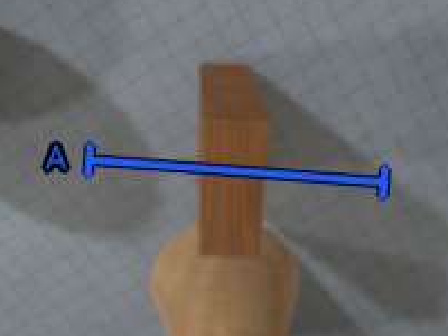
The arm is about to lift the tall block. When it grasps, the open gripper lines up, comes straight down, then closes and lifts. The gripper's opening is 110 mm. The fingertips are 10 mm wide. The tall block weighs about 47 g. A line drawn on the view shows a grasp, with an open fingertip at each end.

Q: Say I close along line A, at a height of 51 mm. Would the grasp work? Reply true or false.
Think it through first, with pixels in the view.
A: Open fingertips: [89, 159] and [383, 182]
Way in: clear.
The fingers overlap it by 26 mm from their tips.
Width at the pads: 22 mm
Once gripped, the pads press on it head-on.
Weight: about 47 g
Center of mass: [226, 149], 3 mm horizontally from the middle of where it's gripped
The pads can hold that.
Answer: true
